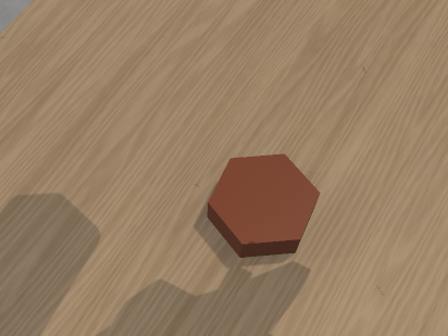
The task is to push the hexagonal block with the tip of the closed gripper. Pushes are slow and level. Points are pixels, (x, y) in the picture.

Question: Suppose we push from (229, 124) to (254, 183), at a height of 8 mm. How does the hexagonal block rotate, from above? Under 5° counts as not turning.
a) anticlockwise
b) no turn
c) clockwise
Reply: b
